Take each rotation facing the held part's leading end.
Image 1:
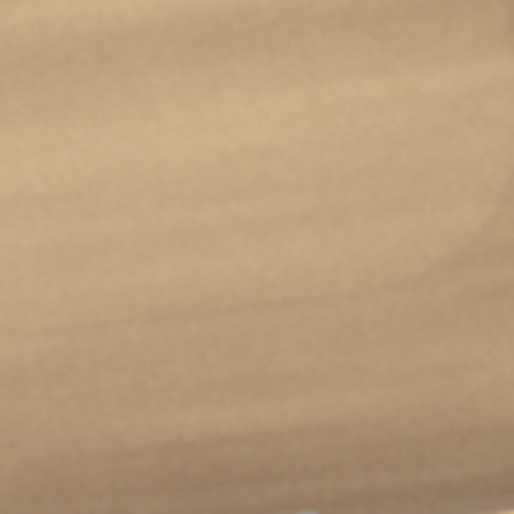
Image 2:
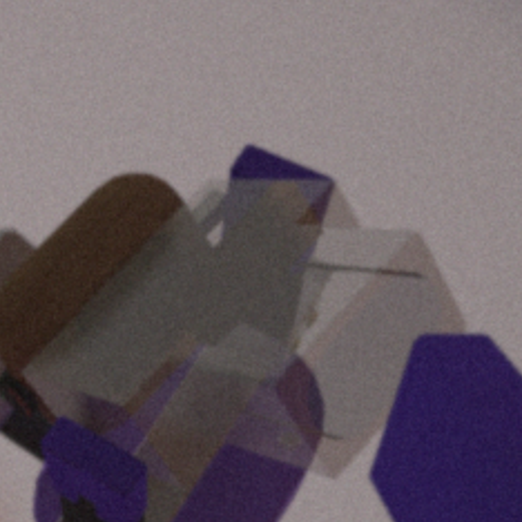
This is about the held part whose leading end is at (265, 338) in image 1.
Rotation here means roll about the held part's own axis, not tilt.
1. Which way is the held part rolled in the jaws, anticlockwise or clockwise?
clockwise
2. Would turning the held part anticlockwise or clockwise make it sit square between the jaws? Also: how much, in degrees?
7° anticlockwise
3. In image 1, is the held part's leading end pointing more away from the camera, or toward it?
away
